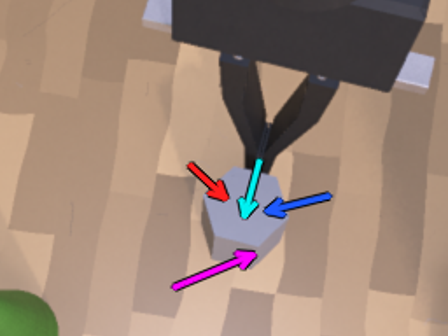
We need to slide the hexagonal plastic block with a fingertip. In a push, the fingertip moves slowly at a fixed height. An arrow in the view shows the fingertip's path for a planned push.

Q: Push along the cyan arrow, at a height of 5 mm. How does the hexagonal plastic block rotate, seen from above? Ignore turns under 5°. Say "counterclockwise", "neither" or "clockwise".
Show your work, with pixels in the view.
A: The push goes from (259, 161) to (244, 215).
In the view, it goes mostly down.
The center of mass is at (242, 219). Projected to the push's height, it's at (240, 229).
The push's line passes through the center of mass.
Pushing down, through the center of mass, slides it with almost no turn.
Answer: neither
